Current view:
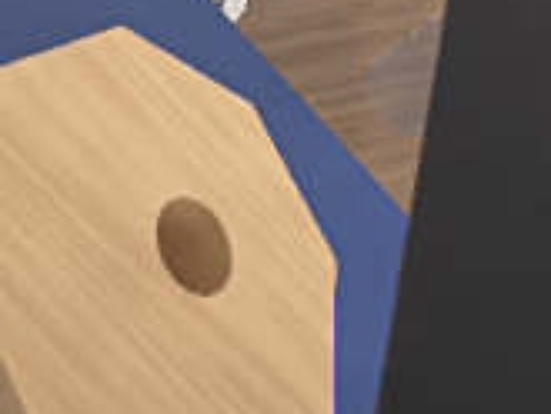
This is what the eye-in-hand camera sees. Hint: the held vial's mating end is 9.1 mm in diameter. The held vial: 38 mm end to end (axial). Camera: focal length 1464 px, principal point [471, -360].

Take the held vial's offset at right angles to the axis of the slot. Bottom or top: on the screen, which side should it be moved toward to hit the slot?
bottom

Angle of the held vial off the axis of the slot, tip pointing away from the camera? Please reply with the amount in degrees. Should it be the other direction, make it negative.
-1
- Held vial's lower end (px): [390, 99]
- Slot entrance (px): [195, 245]
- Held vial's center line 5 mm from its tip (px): [423, 76]
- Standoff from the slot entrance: 33.2 mm
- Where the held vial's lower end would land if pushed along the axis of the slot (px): [188, 232]
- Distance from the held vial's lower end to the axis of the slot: 1.7 mm
